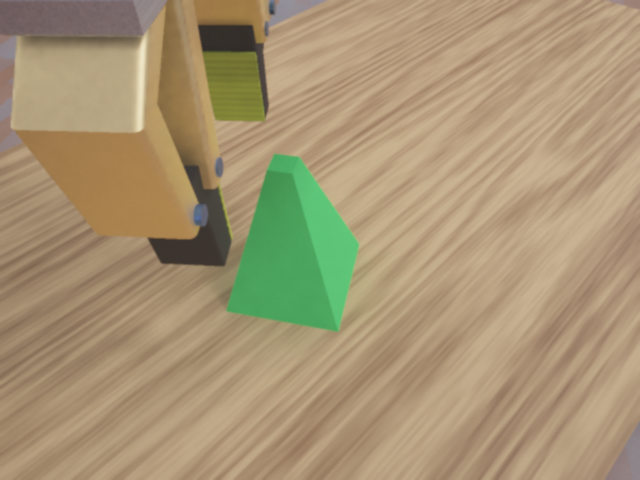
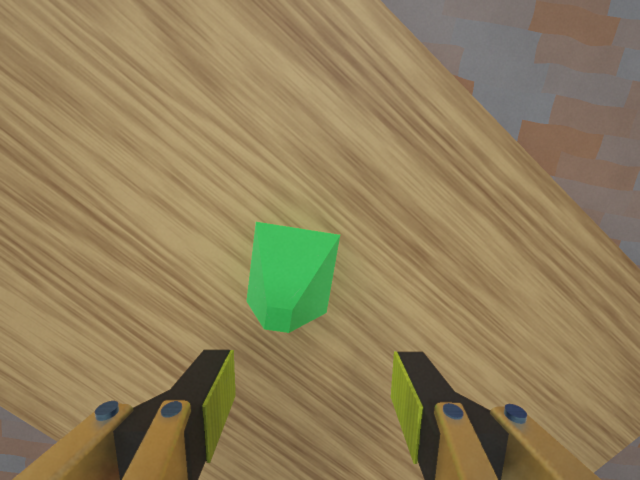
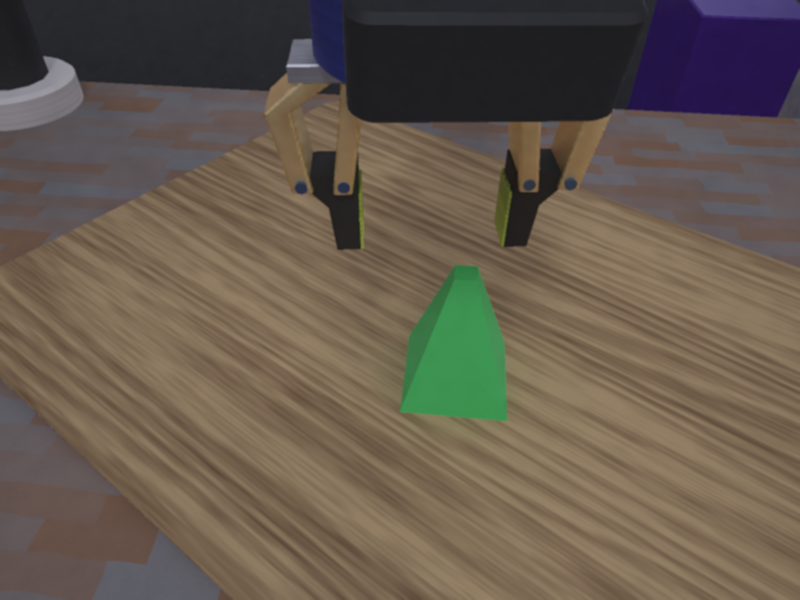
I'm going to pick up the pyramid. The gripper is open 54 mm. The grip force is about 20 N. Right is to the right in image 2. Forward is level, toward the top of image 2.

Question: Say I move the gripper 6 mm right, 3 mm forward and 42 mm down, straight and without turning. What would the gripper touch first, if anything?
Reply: The pyramid

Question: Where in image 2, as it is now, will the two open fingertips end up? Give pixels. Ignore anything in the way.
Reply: [271, 311] and [382, 312]

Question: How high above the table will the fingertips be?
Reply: 26 mm

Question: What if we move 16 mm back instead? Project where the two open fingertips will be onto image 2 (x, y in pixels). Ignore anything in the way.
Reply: [237, 412] and [389, 413]

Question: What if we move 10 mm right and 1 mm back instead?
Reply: [264, 375] and [421, 377]

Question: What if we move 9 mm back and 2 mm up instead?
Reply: [235, 401] and [392, 402]

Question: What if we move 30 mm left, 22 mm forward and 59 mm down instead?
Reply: [205, 263] and [308, 265]

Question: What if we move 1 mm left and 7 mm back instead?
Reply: [232, 390] and [387, 392]

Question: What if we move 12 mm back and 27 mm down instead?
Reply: [253, 357] and [375, 359]
